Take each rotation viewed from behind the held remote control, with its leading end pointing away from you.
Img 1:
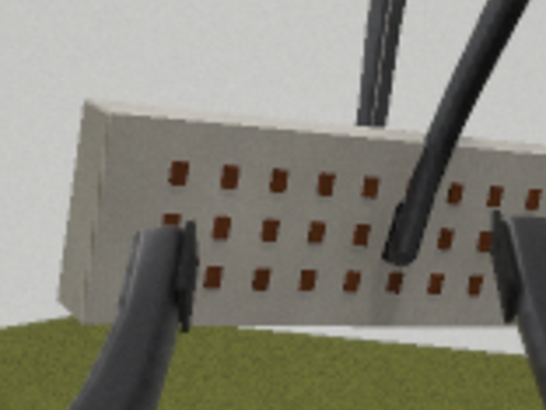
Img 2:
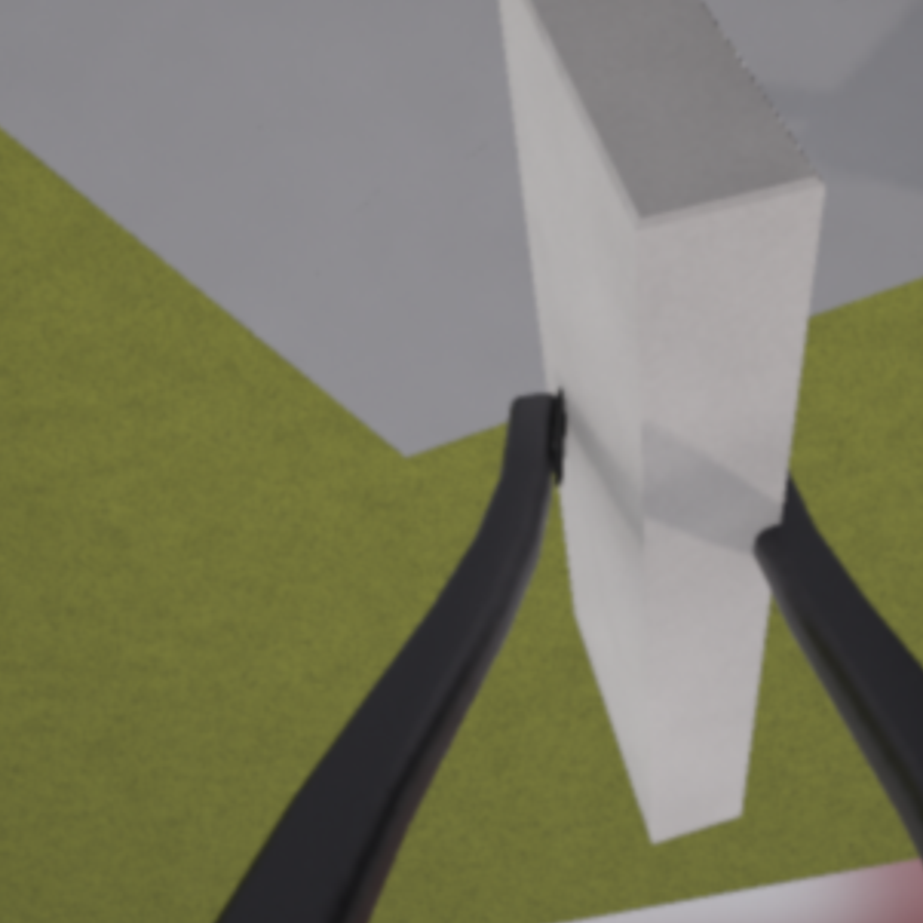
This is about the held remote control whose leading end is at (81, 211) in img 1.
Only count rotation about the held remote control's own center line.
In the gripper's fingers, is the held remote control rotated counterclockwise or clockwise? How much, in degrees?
Counterclockwise, 17 degrees
